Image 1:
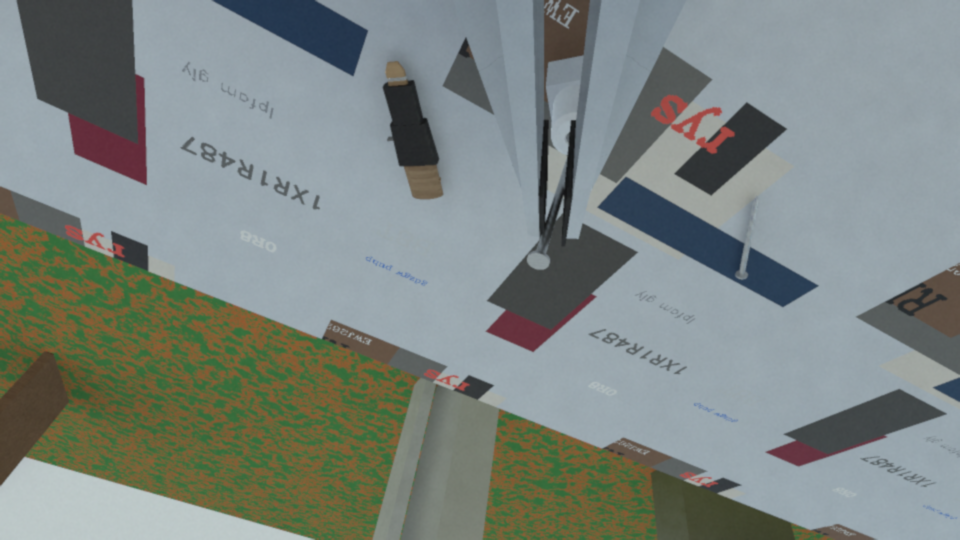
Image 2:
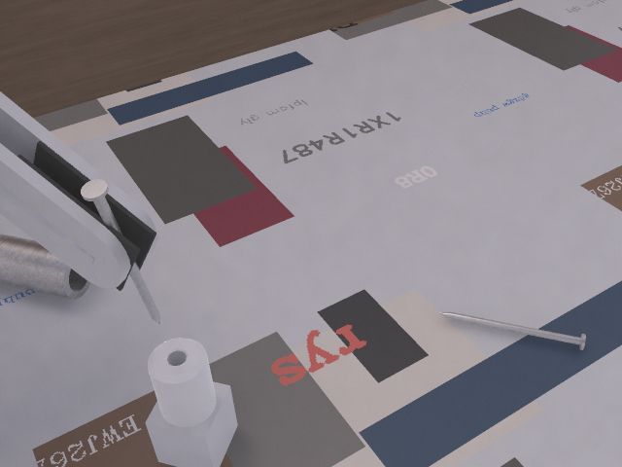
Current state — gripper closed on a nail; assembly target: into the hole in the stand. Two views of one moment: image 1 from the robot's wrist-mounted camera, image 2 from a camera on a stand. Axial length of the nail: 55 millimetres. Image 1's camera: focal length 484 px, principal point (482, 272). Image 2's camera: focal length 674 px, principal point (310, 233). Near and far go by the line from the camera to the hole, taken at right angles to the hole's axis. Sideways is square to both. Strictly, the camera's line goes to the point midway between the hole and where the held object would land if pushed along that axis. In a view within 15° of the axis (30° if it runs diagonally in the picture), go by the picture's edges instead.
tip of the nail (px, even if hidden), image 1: (572, 152)
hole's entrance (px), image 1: (573, 138)
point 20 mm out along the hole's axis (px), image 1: (573, 169)
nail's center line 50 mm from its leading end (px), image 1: (542, 249)
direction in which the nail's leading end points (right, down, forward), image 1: [0.29, -0.70, 0.65]
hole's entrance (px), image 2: (176, 357)
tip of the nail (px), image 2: (159, 324)
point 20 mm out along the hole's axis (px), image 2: (164, 311)
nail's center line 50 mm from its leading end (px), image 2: (101, 203)
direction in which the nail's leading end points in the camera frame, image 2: [0.10, 0.66, 0.75]
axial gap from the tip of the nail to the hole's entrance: 14 mm
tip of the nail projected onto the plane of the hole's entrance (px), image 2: (168, 355)
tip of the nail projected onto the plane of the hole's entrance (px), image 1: (573, 131)
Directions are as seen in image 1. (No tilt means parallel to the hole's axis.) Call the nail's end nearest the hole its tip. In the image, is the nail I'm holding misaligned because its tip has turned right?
Yes
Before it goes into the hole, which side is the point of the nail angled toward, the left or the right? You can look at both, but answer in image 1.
It's angled toward the right.
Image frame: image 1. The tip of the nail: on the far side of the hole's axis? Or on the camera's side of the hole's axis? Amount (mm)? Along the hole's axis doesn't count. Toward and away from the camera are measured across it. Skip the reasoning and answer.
camera's side, 3 mm
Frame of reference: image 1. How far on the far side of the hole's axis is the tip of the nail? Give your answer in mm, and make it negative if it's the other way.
-3
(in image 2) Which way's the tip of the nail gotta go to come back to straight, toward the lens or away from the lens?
Toward
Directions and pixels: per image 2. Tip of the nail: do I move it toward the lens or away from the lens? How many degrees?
Toward the lens, 6.4°
